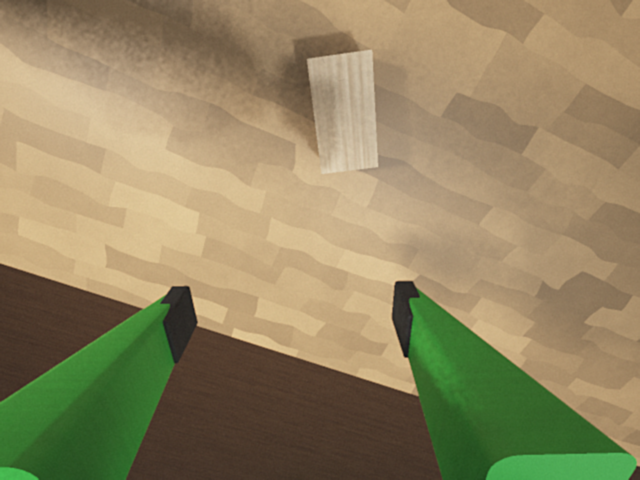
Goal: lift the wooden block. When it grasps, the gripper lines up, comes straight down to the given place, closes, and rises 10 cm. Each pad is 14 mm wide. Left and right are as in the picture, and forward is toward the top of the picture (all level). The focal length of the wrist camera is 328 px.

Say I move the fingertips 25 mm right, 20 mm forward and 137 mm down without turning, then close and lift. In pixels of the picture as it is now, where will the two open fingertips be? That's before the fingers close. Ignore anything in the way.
(290, 164) and (390, 161)

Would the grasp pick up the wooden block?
Yes

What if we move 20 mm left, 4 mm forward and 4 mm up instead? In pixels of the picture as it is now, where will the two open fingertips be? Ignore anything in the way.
(131, 302) and (338, 297)

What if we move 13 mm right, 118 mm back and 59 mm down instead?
(272, 393) and (377, 391)

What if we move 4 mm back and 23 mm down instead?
(214, 278) and (380, 274)

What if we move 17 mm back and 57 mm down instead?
(235, 265) and (367, 262)

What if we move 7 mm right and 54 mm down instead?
(244, 239) and (383, 236)

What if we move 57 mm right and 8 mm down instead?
(351, 291) and (537, 286)

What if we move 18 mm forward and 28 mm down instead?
(210, 228) and (382, 223)

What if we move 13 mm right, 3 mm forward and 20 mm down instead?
(241, 268) and (414, 264)
